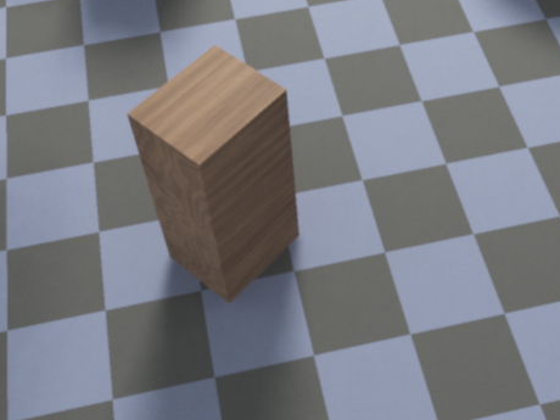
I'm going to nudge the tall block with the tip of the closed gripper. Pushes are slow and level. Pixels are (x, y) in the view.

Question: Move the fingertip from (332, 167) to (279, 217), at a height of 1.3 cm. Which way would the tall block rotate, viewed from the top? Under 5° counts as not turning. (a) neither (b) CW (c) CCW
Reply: b
